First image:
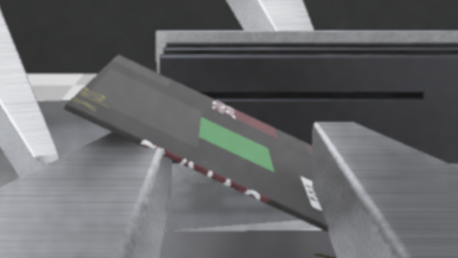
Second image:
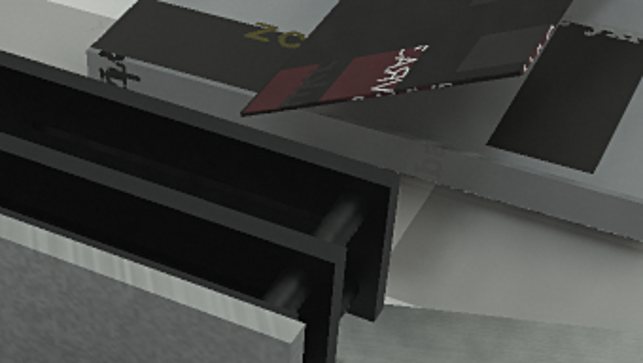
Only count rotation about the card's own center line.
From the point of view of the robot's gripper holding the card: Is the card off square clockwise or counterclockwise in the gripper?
Clockwise

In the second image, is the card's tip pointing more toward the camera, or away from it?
Toward
